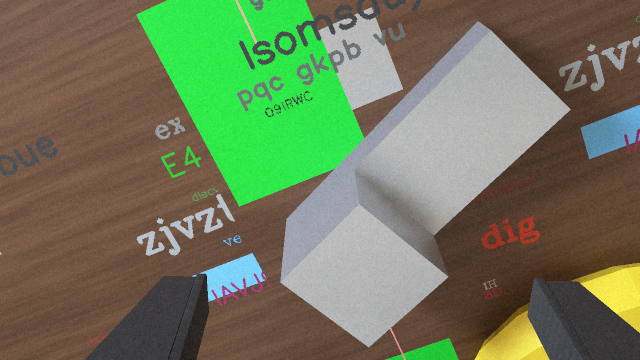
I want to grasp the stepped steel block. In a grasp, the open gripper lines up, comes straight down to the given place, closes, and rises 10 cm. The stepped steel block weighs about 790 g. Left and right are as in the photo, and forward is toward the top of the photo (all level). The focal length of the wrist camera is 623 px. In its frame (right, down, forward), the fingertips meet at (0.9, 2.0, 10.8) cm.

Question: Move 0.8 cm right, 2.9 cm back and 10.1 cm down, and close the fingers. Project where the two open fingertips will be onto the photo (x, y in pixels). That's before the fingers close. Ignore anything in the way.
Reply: (284, 197) and (448, 199)

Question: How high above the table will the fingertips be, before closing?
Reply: 1.9 cm

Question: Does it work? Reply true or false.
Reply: false

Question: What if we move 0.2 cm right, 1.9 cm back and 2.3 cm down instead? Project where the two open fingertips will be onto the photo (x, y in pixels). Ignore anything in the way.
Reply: (242, 307) and (496, 310)

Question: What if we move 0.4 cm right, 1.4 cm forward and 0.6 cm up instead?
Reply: (219, 241) and (579, 245)

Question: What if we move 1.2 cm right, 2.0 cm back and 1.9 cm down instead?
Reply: (286, 319) and (547, 322)
